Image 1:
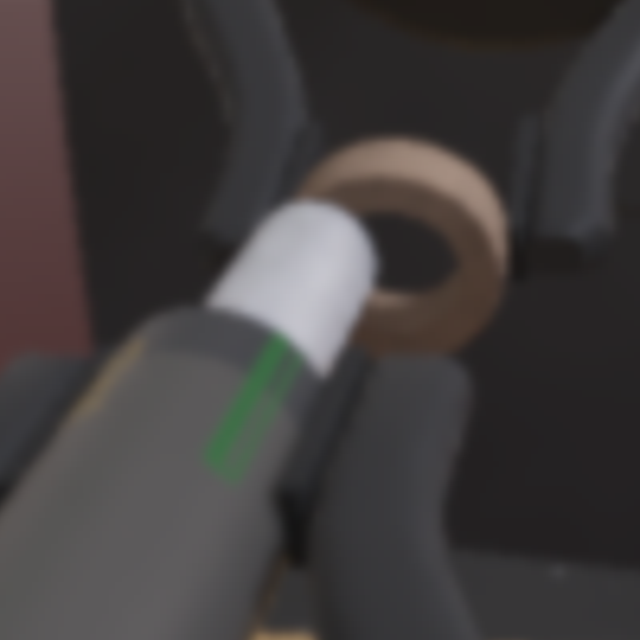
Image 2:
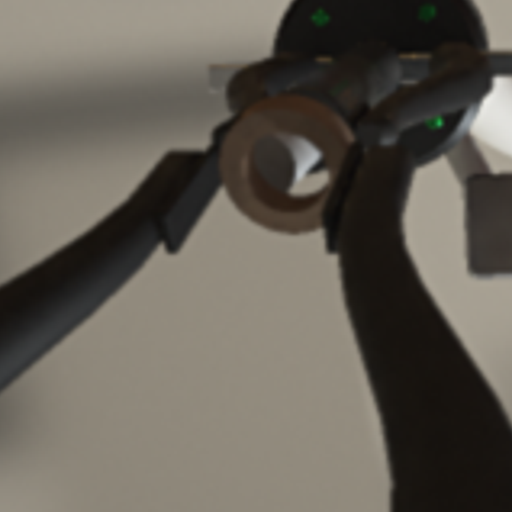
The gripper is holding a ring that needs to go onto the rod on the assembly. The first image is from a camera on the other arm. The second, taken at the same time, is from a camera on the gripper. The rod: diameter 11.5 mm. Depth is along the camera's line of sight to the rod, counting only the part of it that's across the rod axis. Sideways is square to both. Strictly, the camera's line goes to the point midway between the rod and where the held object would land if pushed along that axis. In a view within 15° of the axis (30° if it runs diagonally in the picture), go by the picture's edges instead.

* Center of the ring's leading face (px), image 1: (390, 272)
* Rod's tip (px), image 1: (312, 262)
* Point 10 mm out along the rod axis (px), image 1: (334, 226)
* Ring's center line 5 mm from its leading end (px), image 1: (396, 244)
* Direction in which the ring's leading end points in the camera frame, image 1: [0.06, 0.53, -0.84]
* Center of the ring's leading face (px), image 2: (294, 156)
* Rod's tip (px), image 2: (262, 168)
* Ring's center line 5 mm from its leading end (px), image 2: (286, 170)
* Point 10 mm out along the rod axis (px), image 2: (246, 182)
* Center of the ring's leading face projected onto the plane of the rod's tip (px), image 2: (299, 151)
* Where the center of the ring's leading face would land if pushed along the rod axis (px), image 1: (383, 287)
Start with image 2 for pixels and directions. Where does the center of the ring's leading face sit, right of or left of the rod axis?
Right
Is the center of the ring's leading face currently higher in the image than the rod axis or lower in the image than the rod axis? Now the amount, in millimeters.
3 mm higher
